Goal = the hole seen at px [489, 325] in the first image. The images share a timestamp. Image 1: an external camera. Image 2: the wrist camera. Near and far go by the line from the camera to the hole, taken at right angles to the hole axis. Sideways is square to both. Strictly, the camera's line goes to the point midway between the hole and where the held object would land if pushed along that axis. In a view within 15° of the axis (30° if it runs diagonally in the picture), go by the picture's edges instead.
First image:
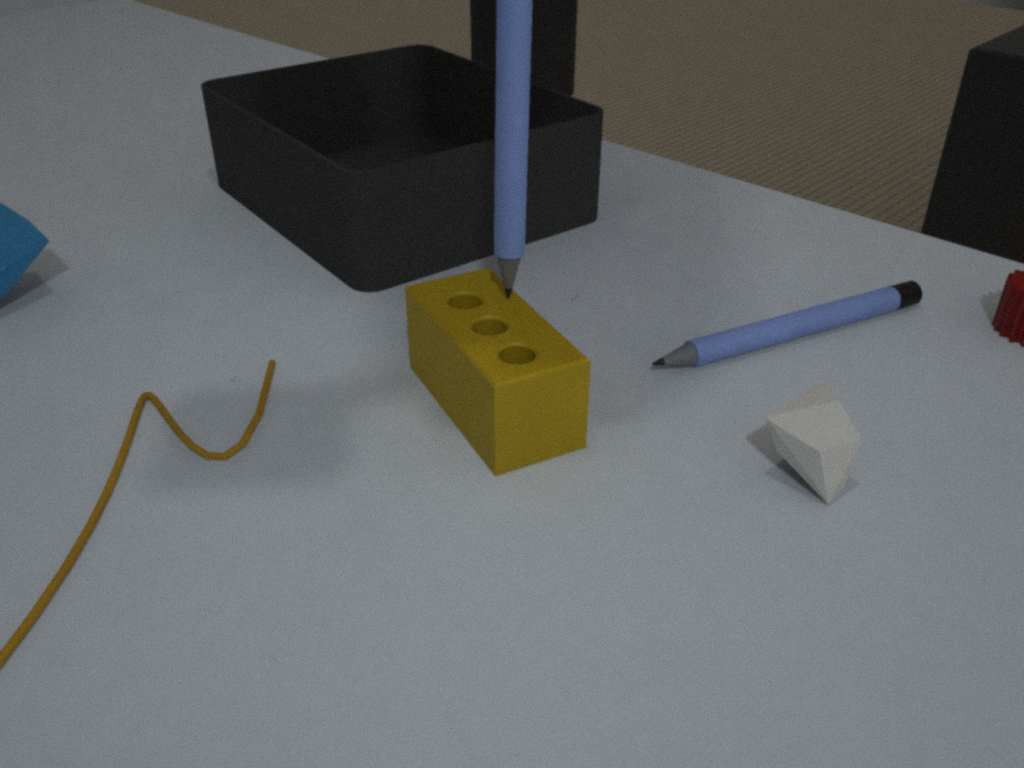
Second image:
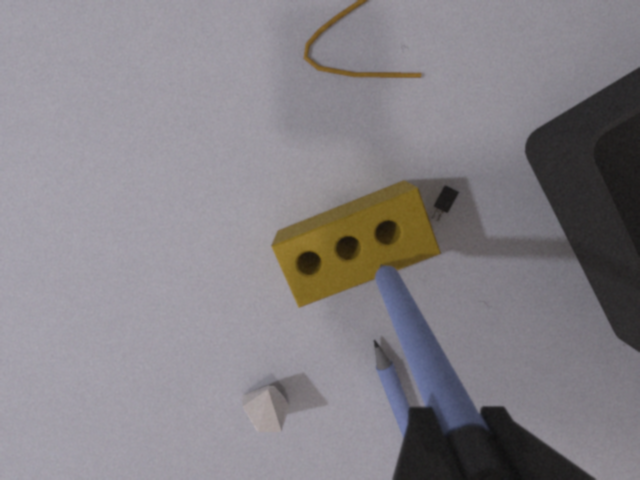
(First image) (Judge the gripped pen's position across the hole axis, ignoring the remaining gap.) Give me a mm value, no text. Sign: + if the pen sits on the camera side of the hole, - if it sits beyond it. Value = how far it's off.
-16.7

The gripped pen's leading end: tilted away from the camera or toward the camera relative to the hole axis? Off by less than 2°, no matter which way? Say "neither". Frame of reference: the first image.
neither

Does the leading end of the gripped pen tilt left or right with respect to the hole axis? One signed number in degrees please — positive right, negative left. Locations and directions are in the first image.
-1

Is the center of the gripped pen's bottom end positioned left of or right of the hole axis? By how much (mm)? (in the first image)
6.7 mm right

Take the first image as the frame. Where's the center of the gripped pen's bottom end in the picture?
(508, 297)

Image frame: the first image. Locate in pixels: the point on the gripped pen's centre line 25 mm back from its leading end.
(509, 233)

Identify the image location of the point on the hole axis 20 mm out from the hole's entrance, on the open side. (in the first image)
(489, 273)

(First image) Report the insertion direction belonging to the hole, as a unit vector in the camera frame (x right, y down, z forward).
[0.00, 0.84, 0.55]

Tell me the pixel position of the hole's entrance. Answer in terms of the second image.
(348, 248)

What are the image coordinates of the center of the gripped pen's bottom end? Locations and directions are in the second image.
(381, 265)

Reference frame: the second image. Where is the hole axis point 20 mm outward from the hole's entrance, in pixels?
(351, 259)

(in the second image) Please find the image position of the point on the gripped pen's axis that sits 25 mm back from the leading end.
(389, 282)

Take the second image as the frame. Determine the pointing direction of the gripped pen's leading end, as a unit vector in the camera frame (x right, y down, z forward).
[-0.01, -0.25, 0.97]

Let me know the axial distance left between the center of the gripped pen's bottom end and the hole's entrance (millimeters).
2.1

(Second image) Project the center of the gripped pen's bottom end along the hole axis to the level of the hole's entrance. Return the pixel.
(380, 263)

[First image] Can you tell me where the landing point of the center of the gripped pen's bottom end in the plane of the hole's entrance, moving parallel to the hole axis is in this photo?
(508, 302)
